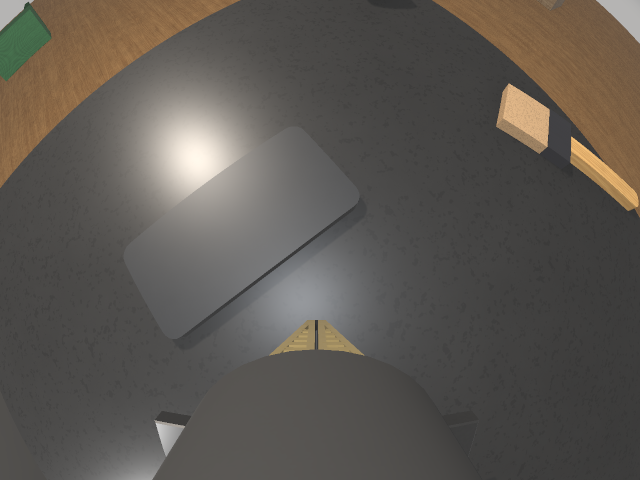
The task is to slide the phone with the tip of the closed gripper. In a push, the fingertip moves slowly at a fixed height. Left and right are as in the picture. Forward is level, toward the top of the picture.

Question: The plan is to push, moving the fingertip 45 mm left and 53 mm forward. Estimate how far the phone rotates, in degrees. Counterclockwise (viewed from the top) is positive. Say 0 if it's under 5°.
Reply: 0
